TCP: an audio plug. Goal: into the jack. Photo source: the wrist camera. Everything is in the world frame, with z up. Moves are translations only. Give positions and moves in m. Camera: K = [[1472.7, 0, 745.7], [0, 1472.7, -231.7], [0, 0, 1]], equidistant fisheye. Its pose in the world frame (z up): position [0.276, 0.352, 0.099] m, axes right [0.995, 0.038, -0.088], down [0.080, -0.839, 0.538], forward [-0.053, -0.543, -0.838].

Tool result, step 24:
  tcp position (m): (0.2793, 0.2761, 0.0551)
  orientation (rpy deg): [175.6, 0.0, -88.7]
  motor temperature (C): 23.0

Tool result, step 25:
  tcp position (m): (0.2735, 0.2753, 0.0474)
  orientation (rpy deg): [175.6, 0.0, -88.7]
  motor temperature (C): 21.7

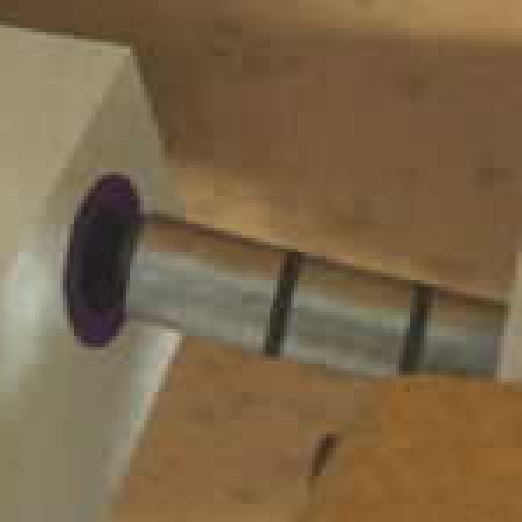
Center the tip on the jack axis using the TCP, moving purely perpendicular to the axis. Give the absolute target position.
(0.2735, 0.2734, 0.0465)
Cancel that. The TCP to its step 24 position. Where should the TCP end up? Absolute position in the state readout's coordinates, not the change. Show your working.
Now at (0.2735, 0.2753, 0.0474)
Move by (0.0058, 0.0008, 0.0077)
x: 0.2735 + 0.0058 = 0.2793
y: 0.2753 + 0.0008 = 0.2761
z: 0.0474 + 0.0077 = 0.0551
Answer: (0.2793, 0.2761, 0.0551)
